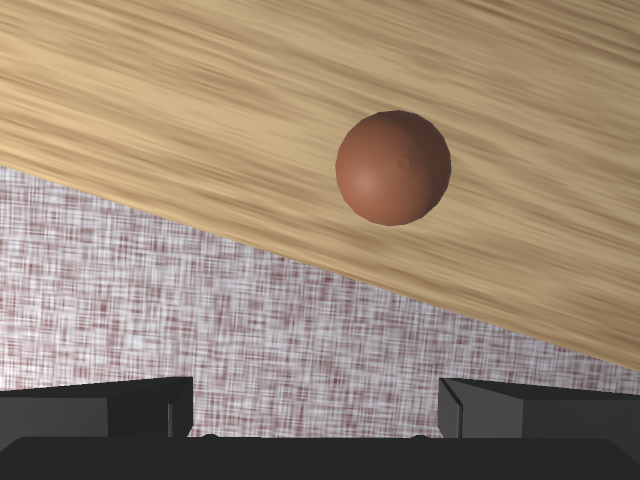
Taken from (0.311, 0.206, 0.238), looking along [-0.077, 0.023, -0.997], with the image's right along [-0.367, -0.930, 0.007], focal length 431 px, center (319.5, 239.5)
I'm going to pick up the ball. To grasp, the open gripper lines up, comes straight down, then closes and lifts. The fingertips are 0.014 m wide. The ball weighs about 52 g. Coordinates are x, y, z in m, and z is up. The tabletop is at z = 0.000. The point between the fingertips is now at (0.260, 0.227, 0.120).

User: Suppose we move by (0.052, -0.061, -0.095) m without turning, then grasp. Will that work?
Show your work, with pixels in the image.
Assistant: Open fingertips: (322, 172) and (463, 173)
Their height above the table: 0.025 m
Way in: clear.
The fingers overlap it by 0.030 m from their tips.
Width at the pads: 0.054 m
Once gripped, the pads press on it head-on.
Weight: about 52 g
Center of mass: (392, 169), 0.002 m horizontally from the middle of where it's gripped
The pads can hold that.
Answer: Yes
